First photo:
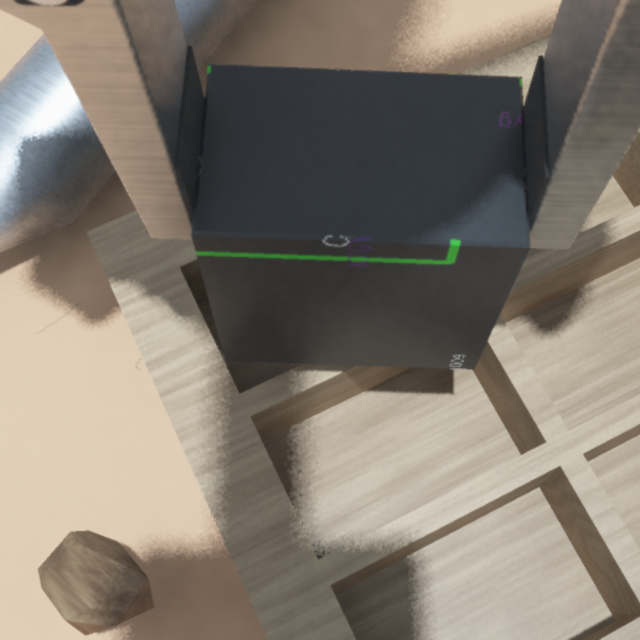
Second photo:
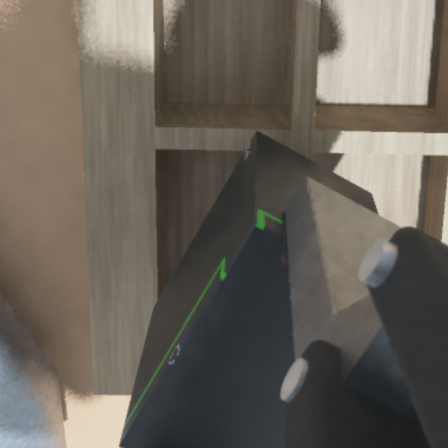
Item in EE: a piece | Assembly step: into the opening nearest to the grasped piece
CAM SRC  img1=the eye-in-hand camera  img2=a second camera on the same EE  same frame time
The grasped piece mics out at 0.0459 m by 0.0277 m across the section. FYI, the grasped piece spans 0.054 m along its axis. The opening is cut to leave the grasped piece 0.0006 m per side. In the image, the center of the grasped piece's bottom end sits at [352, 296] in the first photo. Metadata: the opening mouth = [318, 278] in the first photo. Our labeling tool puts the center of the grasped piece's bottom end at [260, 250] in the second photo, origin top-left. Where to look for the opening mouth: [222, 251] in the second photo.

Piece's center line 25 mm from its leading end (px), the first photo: [356, 240]
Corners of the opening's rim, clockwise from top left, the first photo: [179, 267], [390, 173], [458, 290], [239, 393]
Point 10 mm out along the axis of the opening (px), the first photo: [317, 258]
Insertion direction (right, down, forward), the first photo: [-0.02, 0.38, 0.92]
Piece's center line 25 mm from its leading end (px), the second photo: [260, 300]
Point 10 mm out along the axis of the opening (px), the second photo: [220, 270]
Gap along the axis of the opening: 5.9 mm
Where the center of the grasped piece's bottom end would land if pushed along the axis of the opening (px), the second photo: [260, 239]
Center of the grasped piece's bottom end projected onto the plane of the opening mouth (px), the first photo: [351, 307]
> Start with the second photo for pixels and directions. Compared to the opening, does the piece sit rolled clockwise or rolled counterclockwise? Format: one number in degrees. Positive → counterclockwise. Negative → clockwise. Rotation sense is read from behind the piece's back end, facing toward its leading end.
-28
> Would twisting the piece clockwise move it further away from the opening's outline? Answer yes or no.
Yes
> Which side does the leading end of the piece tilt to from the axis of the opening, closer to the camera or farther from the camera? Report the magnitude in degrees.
1 degree farther
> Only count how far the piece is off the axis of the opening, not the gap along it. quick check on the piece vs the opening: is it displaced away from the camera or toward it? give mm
toward the camera, 3.4 mm
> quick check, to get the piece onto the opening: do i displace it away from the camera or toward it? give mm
away from the camera, 3.4 mm
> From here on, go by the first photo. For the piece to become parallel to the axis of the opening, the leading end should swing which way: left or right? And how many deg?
1 degree right
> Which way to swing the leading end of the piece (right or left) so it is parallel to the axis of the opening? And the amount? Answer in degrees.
1 degree right
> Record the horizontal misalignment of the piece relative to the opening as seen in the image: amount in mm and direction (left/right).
6.5 mm right
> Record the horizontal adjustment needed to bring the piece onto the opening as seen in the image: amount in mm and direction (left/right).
6.5 mm left
